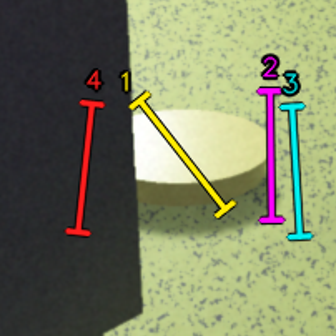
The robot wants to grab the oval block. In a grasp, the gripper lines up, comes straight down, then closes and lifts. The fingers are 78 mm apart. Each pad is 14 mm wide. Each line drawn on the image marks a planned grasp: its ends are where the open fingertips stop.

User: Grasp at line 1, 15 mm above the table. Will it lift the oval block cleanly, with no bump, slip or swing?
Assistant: Yes.
